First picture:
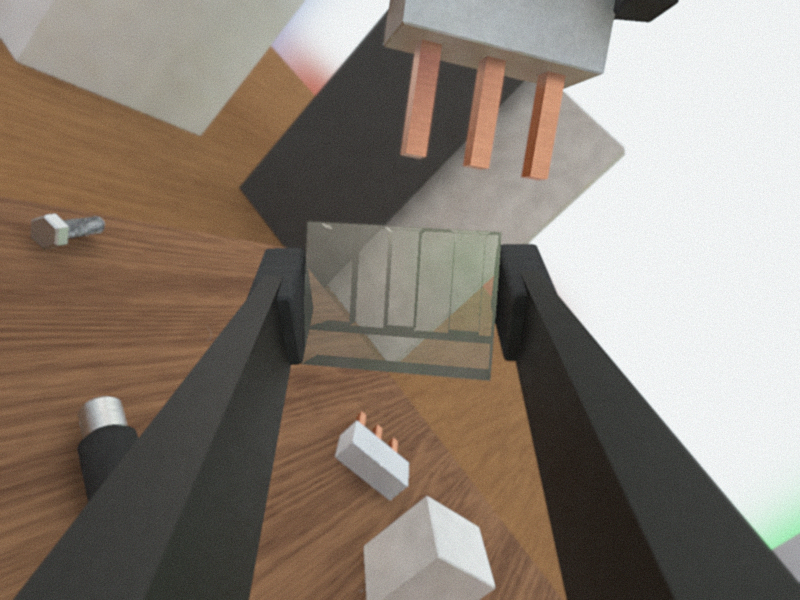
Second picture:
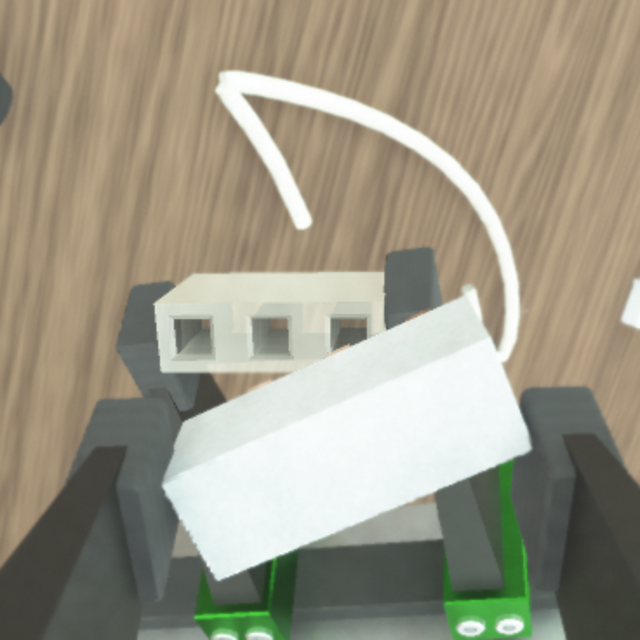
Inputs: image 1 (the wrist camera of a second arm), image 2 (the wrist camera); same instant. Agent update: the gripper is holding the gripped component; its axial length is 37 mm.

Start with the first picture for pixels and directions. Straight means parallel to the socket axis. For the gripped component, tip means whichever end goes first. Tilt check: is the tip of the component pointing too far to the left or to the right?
left
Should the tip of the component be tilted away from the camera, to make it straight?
No
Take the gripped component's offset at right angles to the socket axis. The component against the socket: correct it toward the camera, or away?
away
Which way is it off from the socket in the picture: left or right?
Right
